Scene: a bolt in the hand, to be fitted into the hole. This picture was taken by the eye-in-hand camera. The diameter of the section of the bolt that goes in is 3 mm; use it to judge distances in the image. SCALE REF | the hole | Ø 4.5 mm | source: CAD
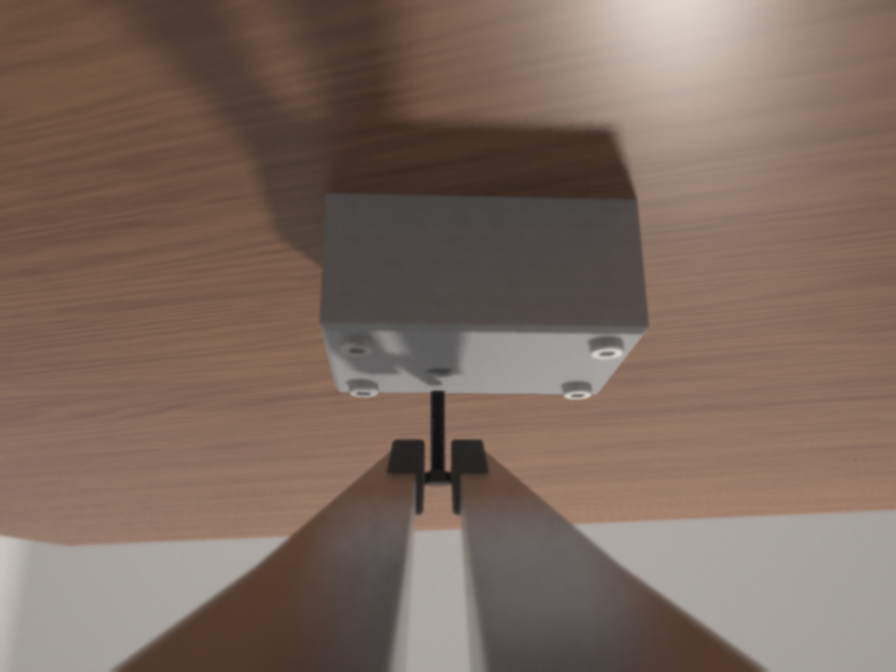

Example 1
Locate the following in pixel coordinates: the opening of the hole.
(439, 372)
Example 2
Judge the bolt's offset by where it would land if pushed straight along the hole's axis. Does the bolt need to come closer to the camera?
Yes.
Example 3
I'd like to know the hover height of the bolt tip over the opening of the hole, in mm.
1.2 mm
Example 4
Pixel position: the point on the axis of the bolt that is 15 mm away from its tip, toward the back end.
(437, 473)
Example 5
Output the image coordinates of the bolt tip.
(437, 391)
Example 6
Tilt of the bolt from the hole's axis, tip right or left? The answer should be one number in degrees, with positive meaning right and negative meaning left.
0
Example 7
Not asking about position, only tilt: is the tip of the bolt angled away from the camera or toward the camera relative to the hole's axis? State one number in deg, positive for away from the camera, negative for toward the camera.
-2
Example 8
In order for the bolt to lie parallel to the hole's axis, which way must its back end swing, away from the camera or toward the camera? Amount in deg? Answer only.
Toward, 2 deg
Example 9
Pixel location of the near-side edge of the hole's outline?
(439, 368)
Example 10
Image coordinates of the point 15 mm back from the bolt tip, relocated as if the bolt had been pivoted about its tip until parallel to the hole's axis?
(437, 473)
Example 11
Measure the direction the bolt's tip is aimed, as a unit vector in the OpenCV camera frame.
[0.00, -0.95, 0.31]
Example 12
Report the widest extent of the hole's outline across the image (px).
26 px
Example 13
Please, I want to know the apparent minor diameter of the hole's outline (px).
8 px
